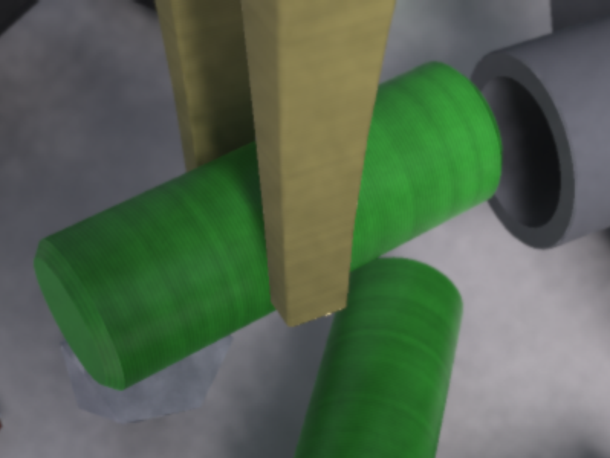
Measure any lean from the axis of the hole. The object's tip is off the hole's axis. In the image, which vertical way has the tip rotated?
Up

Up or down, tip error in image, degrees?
Up 7°

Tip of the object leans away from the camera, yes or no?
Yes

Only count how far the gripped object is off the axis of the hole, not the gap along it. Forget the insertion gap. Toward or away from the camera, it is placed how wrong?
Too much toward the camera

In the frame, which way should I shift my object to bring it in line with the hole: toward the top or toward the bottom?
bottom

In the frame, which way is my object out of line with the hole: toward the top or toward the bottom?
top

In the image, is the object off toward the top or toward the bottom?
Top
